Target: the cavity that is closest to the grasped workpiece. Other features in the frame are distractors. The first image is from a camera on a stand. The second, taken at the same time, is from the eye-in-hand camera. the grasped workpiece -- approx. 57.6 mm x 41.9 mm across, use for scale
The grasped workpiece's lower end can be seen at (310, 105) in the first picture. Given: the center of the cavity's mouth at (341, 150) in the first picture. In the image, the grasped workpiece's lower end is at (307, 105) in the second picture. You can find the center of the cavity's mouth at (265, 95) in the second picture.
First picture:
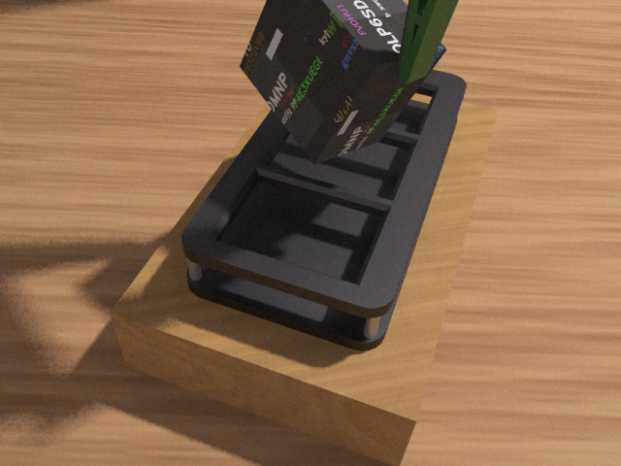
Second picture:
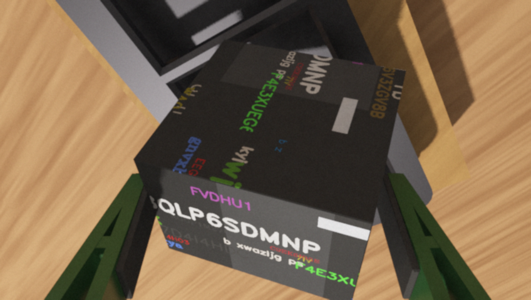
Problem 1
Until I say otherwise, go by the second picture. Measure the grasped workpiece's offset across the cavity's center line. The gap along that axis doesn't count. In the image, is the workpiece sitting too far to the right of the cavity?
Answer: Yes

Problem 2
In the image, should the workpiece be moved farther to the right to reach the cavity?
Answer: No

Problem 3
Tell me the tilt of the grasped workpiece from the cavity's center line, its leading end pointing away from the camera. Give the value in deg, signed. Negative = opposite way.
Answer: -10

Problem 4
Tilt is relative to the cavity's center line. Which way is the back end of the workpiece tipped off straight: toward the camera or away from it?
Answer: The back end is tipped away from the camera.

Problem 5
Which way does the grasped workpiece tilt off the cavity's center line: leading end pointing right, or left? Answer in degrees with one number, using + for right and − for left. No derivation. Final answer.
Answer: 19

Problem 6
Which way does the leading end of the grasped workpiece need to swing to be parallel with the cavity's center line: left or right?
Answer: Left

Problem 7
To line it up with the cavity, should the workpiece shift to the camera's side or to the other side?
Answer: the other side

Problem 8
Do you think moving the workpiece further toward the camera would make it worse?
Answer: Yes

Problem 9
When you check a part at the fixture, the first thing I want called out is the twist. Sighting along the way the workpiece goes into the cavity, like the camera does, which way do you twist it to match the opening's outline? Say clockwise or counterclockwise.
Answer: counterclockwise

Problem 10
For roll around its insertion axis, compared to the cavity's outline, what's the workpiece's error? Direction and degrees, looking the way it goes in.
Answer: Clockwise 30°
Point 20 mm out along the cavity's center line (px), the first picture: (345, 115)
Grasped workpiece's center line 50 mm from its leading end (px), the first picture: (361, 15)
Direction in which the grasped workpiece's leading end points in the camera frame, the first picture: [-0.39, 0.54, 0.74]
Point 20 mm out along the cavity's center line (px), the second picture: (264, 123)
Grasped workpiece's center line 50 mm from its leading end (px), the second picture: (256, 222)
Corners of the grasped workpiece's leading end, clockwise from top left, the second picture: (224, 39), (406, 70), (382, 164), (236, 131)
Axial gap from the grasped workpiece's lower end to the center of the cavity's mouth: 20 mm
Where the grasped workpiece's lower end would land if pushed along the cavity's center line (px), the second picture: (304, 78)
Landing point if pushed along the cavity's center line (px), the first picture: (308, 140)

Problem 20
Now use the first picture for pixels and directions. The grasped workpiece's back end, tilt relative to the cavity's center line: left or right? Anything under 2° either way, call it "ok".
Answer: Right

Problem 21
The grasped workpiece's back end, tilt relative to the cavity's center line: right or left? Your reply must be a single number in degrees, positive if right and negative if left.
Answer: 21

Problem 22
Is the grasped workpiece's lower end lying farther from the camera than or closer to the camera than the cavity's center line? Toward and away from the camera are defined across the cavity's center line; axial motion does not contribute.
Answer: Farther
